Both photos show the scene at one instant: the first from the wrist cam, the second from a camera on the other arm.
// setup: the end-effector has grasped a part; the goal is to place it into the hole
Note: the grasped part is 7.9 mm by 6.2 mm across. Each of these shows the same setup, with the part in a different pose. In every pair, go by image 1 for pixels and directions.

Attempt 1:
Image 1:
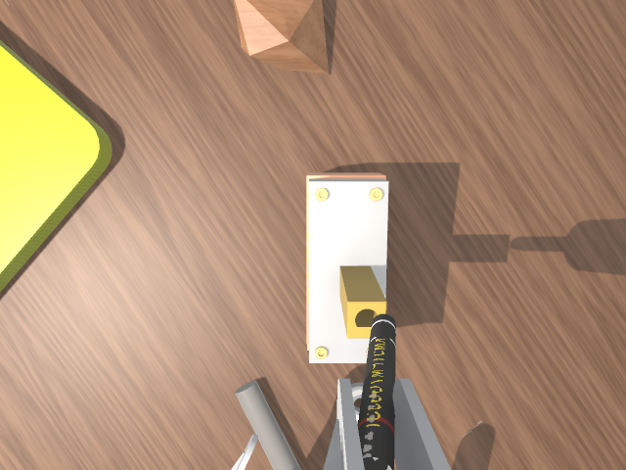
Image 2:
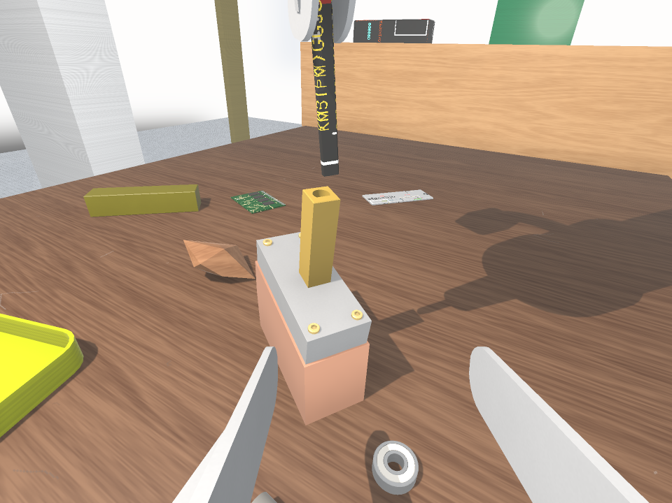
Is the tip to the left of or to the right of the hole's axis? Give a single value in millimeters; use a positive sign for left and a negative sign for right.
-5
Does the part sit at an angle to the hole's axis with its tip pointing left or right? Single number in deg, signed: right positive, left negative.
9
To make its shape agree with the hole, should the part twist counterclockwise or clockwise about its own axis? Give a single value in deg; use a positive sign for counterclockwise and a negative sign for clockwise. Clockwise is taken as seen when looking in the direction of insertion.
12
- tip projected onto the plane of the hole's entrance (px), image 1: (380, 316)

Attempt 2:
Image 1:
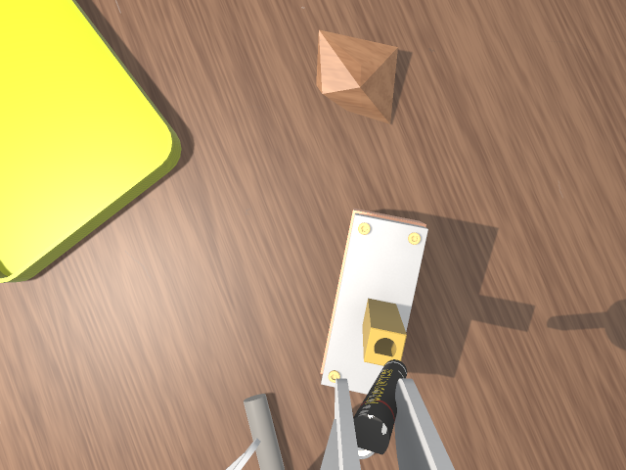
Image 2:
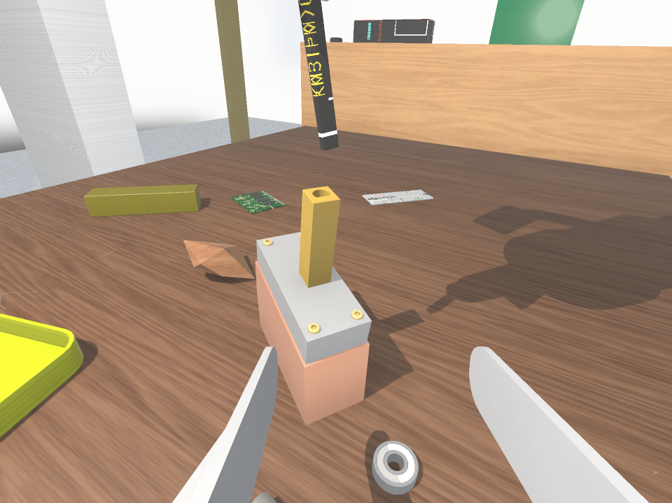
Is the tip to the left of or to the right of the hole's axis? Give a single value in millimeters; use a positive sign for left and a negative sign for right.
-2
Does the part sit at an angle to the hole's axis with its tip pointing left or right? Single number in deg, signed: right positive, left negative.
6
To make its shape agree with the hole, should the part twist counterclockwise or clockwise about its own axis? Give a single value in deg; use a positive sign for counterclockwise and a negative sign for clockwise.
1
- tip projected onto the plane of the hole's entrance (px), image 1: (390, 350)
